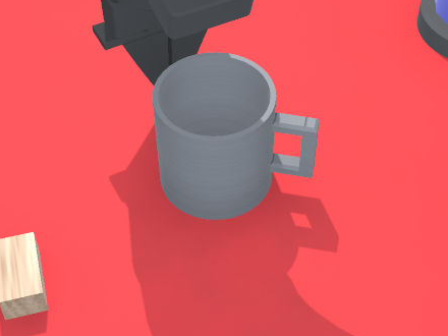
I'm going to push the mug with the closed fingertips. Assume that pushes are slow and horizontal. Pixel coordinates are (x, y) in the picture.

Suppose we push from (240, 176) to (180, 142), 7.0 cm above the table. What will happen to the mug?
It slides, and turns clockwise by about 25° (seen from above).

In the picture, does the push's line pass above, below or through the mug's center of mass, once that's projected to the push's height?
Below it

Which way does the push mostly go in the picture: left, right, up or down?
left
